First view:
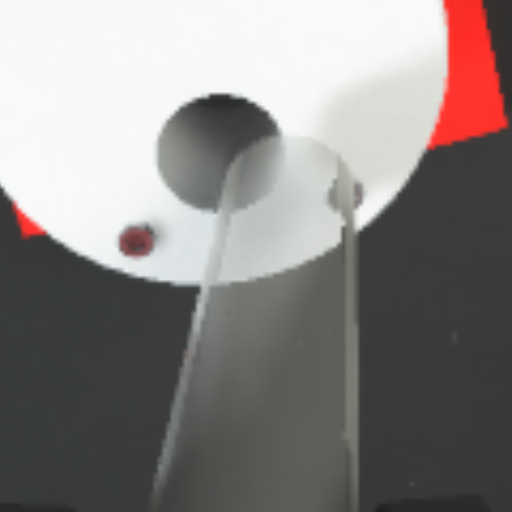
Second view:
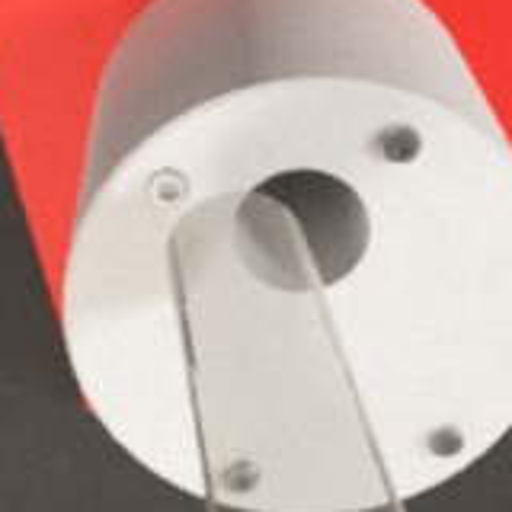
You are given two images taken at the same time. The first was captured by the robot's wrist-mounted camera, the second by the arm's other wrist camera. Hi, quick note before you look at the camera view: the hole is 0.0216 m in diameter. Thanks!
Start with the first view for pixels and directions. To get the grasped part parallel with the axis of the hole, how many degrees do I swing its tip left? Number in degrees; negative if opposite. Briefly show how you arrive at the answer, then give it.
Tip at (289, 192)
50 mm back along its center line: (272, 351)
If it were straight, that would be at (309, 350)
The difference has a component of 36.5 px left
At about 8.21 px/mm, that's 36.5 / 8.21 = 4.4 mm
Its back end leans asin(4.4 / 50) = 5° that way, so its tip points right
=> 5

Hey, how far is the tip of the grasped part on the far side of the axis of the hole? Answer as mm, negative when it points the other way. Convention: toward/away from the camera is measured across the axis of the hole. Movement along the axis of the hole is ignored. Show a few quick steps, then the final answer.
The first view: tip at (289, 192), hole at (220, 154)
The second view: tip at (235, 252), hole at (302, 231)
Let g be the gap along the axis, d the offset away from the first view's camera, and s the offset to the right in the first view
s ≈ 10.6 mm
In the first view it looks 6.3 mm out along the axis: 0.37 g + 0.93 d - 0.06 s = 6.3
In the second view it looks 1.4 mm out along the axis: 0.43 g - 0.89 d - 0.11 s = 1.4
Solving: g = 11.7 mm, d = 2.8 mm
=> 2.8
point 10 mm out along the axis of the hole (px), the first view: (220, 177)
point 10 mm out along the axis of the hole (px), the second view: (306, 260)
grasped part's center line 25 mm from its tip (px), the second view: (257, 334)
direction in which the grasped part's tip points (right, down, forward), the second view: [-0.10, -0.63, 0.77]
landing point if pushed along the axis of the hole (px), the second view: (233, 218)
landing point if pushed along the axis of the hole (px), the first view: (285, 164)

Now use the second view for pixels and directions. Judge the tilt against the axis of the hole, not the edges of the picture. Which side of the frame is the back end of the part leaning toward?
Right

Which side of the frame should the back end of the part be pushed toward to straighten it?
Left
